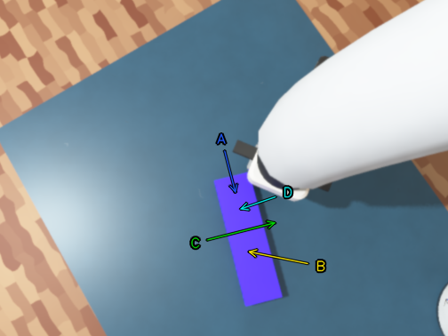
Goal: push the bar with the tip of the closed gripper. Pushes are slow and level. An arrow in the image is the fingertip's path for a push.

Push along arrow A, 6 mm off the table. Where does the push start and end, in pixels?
From (224, 150) to (235, 191)

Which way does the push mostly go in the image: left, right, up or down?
down

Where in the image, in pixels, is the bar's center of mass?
(246, 237)

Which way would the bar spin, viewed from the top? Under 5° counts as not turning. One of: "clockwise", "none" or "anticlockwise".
none
